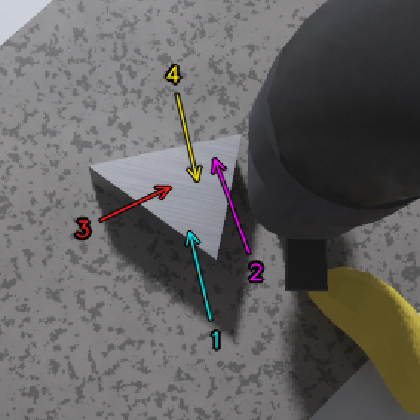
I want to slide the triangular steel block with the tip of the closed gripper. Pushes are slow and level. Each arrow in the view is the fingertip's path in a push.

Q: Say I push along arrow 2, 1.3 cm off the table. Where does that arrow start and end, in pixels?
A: From (248, 252) to (214, 159)

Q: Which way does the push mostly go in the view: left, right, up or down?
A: up

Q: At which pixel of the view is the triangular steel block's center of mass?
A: (180, 192)

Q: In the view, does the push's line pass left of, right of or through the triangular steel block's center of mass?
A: Right of it

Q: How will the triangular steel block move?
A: It slides, and turns counterclockwise by about 20° (seen from above).
